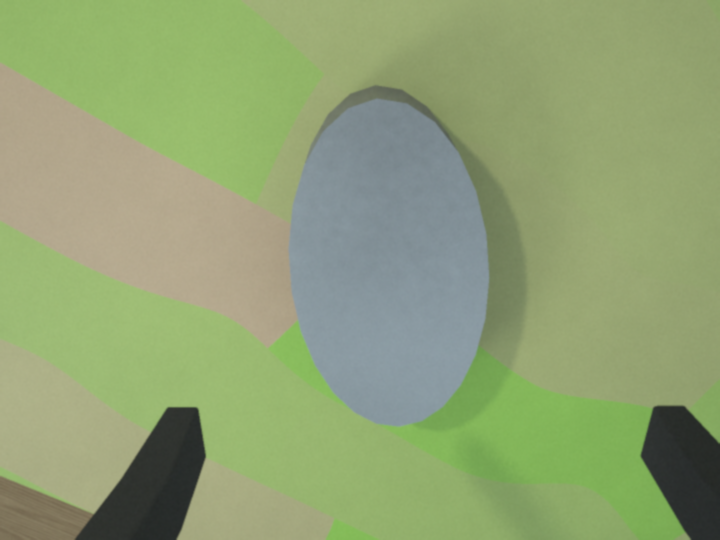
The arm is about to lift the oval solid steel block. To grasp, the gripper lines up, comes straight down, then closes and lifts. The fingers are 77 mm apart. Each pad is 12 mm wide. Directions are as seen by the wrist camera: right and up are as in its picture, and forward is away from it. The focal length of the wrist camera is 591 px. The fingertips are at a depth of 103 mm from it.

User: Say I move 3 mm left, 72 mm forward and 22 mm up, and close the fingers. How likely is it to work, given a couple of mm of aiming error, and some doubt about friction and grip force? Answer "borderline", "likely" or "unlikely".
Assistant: likely

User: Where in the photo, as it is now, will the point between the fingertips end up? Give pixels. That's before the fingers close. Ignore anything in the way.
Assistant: (386, 290)

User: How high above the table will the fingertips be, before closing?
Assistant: 7 mm

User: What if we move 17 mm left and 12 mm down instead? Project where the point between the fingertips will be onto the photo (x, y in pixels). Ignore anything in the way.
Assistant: (326, 503)

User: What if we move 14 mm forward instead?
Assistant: (416, 411)

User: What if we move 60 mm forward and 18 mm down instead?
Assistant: (398, 437)

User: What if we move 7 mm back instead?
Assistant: (428, 445)
